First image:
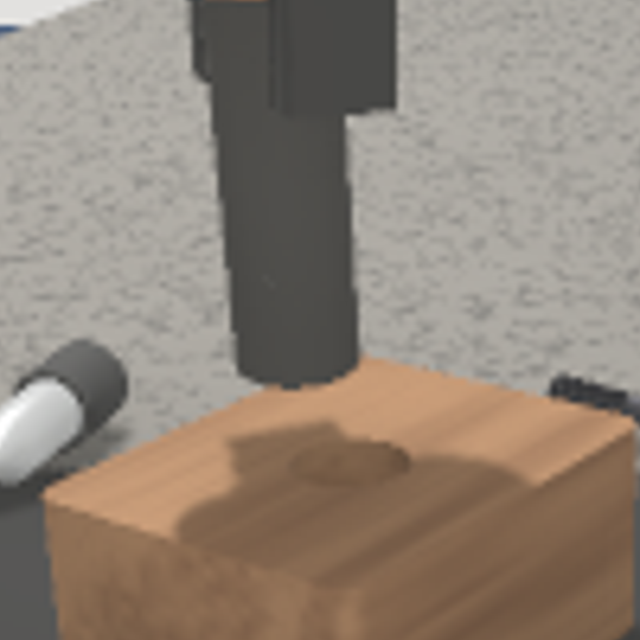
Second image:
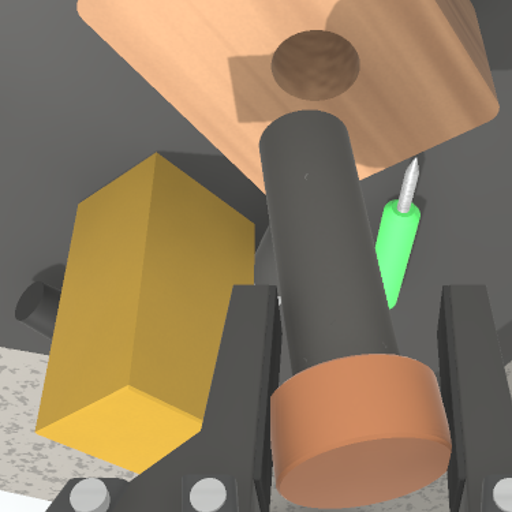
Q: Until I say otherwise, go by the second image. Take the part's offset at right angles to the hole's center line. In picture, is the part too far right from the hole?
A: No
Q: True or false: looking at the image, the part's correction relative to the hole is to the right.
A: True
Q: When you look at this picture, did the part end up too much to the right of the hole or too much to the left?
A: left
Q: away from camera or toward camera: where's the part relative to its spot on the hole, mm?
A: away from camera, 6 mm
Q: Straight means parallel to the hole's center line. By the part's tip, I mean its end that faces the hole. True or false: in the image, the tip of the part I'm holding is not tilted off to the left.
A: False
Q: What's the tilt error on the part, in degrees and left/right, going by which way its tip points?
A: 6° left
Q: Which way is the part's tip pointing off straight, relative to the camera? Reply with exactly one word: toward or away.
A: toward
